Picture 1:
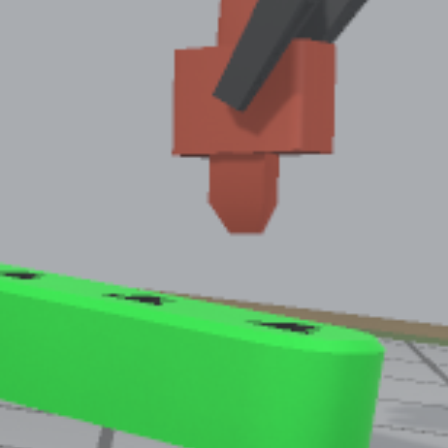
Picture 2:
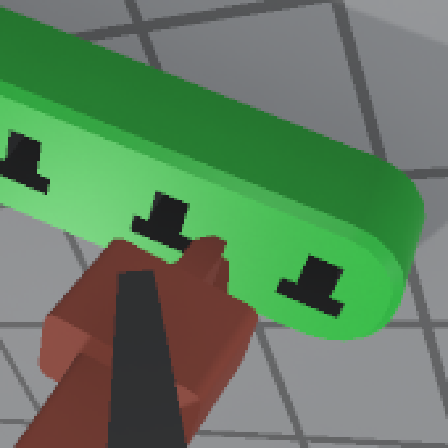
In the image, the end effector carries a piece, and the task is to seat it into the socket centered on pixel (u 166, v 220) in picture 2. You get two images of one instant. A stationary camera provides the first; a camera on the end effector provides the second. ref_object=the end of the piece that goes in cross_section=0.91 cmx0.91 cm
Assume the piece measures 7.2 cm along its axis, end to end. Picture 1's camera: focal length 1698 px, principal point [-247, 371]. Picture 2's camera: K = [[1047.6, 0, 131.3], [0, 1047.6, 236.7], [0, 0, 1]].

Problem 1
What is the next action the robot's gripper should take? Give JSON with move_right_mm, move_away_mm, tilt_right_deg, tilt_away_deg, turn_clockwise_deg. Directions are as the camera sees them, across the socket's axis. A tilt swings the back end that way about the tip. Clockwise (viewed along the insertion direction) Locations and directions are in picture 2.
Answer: {"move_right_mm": -8.6, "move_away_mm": 11.6, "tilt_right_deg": 8, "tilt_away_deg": -1, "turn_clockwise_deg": 2}
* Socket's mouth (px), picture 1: [146, 298]
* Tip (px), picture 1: [249, 233]
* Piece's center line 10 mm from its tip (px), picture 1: [251, 168]
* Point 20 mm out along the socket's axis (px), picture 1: [164, 169]
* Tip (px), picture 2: [217, 248]
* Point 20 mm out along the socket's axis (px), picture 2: [117, 307]
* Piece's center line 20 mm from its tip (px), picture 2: [148, 340]
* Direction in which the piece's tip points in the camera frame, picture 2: [0.49, -0.58, 0.65]
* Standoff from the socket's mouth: 11.6 mm
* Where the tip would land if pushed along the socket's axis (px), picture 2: [242, 198]
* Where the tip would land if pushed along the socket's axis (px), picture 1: [238, 308]
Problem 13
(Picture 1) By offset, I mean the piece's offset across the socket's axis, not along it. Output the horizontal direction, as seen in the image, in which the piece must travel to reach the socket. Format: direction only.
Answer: left
